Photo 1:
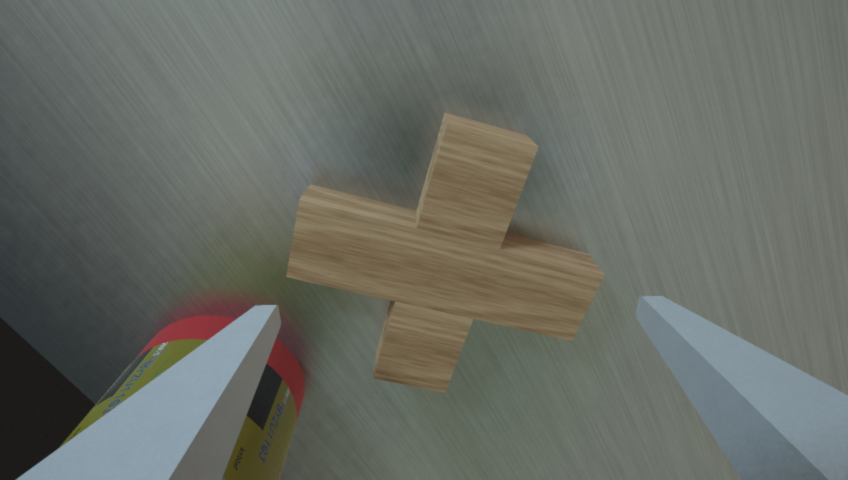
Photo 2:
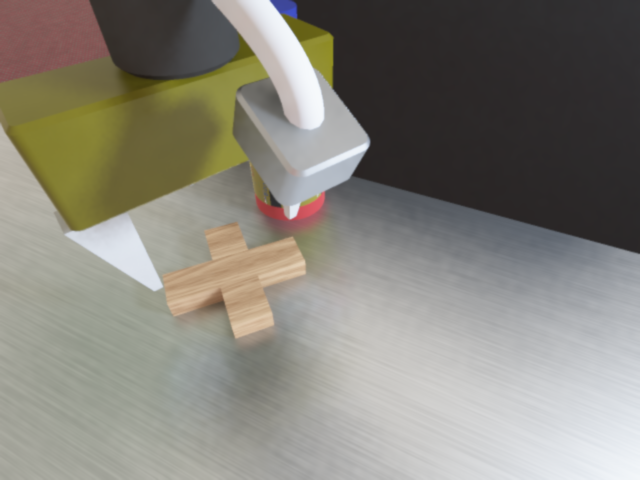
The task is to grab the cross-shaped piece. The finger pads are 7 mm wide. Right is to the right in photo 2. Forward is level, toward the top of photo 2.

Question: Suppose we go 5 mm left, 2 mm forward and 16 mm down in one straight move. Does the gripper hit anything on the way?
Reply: No
